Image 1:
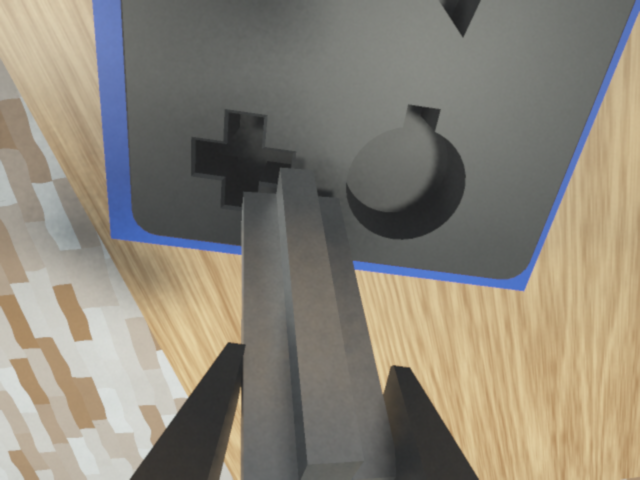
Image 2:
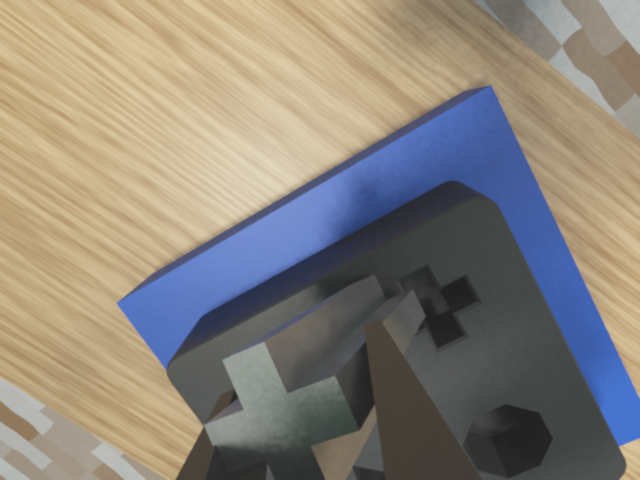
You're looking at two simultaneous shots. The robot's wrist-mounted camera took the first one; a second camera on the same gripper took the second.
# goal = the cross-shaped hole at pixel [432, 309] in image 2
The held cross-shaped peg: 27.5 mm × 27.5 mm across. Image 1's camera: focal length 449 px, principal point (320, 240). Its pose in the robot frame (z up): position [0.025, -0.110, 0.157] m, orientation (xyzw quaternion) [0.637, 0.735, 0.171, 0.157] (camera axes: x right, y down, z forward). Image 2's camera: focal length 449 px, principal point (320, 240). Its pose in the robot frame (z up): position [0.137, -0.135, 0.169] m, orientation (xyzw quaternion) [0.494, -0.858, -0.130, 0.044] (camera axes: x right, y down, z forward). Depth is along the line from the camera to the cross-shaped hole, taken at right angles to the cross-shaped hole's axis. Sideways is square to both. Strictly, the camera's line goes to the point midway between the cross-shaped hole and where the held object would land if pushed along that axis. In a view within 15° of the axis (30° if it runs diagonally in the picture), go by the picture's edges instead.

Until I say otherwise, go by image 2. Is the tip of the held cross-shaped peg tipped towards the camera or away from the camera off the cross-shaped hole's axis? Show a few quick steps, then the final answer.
Tip at (380, 318)
50 mm back along its center line: (328, 372)
If it were straight, that would be at (398, 419)
The difference has a component of 53.8 px towards the camera
At about 4.07 px/mm, that's 53.8 / 4.07 = 13.2 mm
Its rear end leans asin(13.2 / 50) = 15° that way, so its tip points away from the camera
Answer: away
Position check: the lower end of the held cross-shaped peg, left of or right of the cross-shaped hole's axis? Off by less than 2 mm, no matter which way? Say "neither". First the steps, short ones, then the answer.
Tip at (380, 318), cross-shaped hole at (432, 309)
Gap along the axis ≈ 6.7 mm
Pushed straight in, it lands at (378, 309)
Its miss has a component of 51.0 px left
Scale that way ≈ 3.0 px/mm
Offset = 51.0 / 3.0 = 17.0 mm
Answer: left
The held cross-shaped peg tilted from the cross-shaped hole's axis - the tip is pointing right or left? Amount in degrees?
right, 13 degrees
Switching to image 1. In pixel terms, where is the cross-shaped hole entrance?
(242, 164)
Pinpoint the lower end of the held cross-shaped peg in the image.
(290, 206)
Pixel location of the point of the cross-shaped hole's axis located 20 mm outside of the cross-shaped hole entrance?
(229, 187)
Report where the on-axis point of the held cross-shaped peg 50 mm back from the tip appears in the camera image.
(306, 359)
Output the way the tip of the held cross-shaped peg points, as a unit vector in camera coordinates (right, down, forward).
[-0.12, -0.72, 0.69]
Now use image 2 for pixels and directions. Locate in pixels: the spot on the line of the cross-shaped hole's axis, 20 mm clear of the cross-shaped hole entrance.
(445, 338)
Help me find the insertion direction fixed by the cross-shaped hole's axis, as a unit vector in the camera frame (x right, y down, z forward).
[0.05, -0.27, 0.96]
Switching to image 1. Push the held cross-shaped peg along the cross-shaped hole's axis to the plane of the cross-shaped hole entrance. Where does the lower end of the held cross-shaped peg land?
(291, 198)
